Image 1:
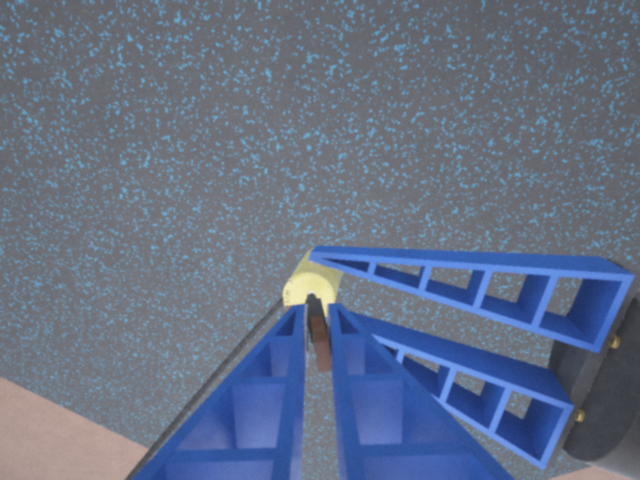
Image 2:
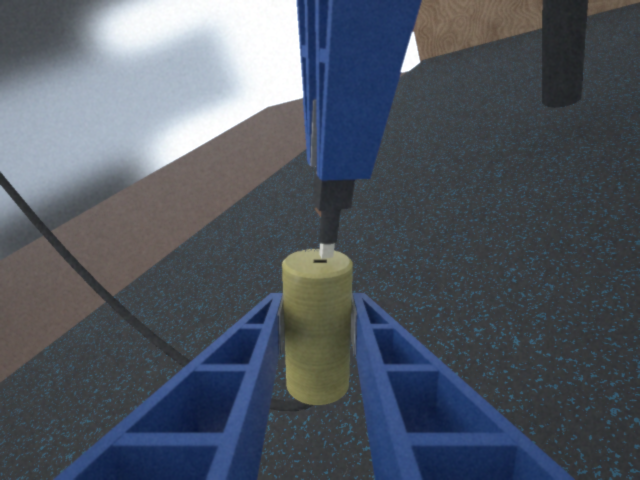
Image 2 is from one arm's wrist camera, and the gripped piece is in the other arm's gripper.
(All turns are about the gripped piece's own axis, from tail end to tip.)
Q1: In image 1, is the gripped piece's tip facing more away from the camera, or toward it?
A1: Away
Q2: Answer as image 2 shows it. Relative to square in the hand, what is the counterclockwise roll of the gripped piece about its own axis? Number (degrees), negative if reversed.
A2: 5
